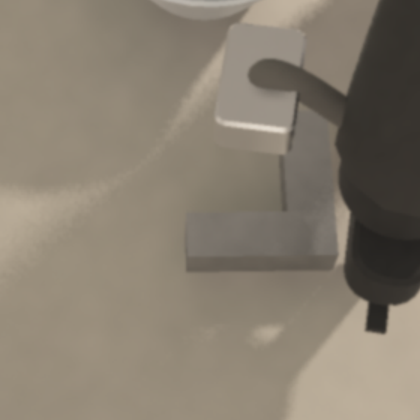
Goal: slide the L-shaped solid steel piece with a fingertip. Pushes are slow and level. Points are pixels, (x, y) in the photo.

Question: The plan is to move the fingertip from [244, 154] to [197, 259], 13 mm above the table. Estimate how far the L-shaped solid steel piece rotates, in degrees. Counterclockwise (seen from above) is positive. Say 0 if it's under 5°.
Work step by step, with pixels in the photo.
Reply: In the photo, it goes mostly down.
The center of mass is at [279, 209].
The push's line passes left of the center of mass.
Pushing down, left of the center of mass, turns it counterclockwise.
Answer: 26
